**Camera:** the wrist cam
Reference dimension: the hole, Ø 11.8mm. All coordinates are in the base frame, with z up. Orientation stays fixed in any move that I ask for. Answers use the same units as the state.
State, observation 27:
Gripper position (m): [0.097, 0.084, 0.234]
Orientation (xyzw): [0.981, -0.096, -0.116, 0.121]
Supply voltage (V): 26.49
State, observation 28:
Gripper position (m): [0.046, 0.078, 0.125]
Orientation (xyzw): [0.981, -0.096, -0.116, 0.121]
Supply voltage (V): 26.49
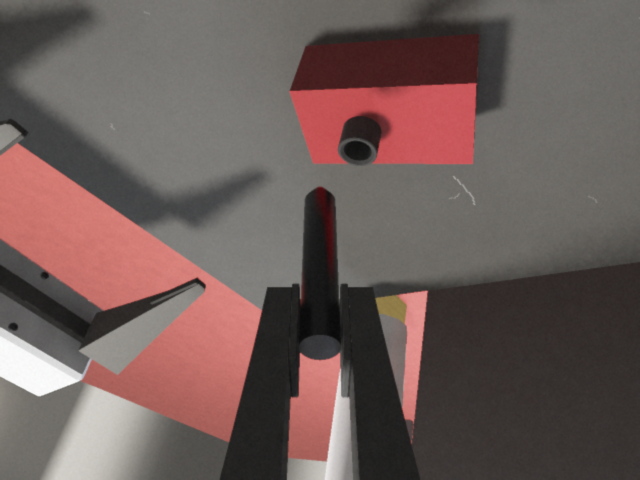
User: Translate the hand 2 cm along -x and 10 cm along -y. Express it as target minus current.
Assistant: [-0.020, -0.100, 0.000]

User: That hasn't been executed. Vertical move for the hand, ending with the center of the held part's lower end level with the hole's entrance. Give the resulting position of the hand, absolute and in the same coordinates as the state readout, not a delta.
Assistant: [0.046, 0.078, 0.094]

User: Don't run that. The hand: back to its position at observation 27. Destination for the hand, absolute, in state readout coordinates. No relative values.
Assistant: [0.097, 0.084, 0.234]
